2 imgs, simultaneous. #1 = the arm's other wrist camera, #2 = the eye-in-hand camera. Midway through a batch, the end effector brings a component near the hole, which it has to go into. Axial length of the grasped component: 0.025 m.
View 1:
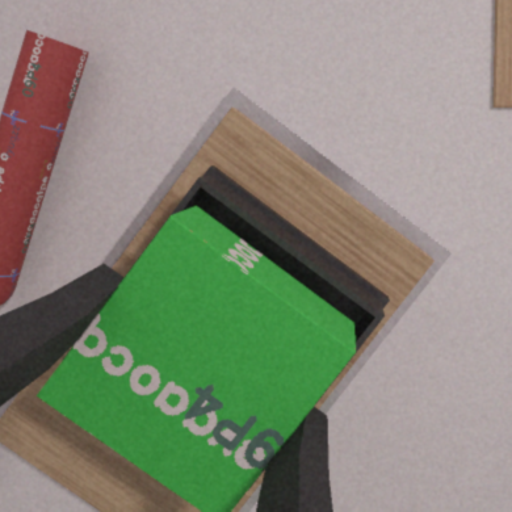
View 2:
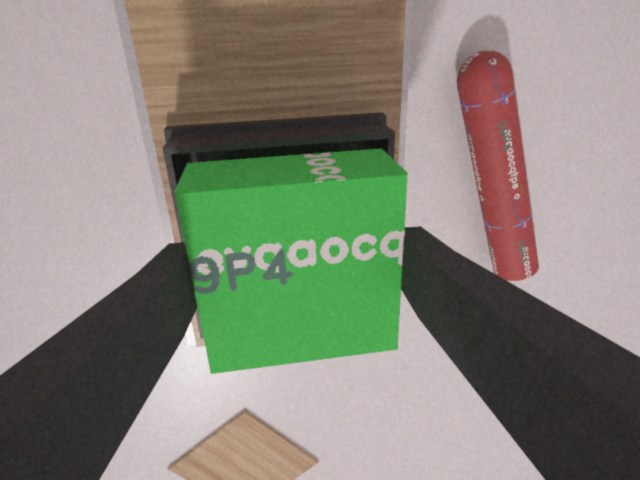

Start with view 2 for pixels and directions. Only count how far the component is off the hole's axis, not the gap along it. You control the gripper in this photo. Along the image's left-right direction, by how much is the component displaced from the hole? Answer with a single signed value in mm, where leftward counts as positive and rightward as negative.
-1.0 mm
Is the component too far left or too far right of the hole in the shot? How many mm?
Right, 1.0 mm
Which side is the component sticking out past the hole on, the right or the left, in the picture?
right
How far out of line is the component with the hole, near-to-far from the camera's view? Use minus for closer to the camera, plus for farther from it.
-1.1 mm
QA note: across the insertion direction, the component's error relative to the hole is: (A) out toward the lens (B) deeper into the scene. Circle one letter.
A
